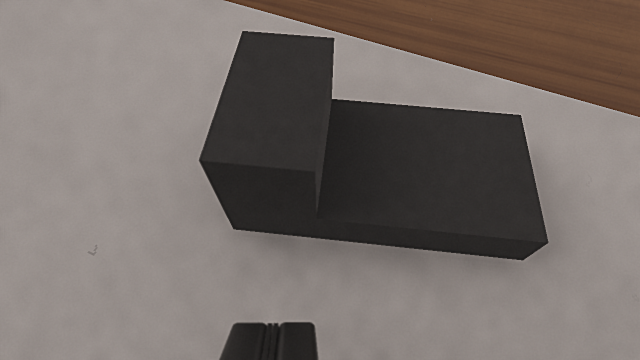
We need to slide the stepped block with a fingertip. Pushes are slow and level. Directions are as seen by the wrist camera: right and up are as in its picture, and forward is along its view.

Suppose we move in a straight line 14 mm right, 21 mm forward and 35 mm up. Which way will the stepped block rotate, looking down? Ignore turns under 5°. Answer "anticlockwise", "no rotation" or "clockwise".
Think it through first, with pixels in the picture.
The push goes from [274, 339] to [332, 182].
In the picture, it goes mostly up.
The center of mass is at [349, 156]. Projected to the push's height, it's at [352, 127].
The push's line passes through the center of mass.
Pushing up, through the center of mass, slides it with almost no turn.
Answer: no rotation

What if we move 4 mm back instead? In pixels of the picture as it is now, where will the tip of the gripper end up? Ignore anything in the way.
[271, 347]

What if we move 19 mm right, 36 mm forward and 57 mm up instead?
[346, 114]

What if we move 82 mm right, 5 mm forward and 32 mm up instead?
[621, 195]
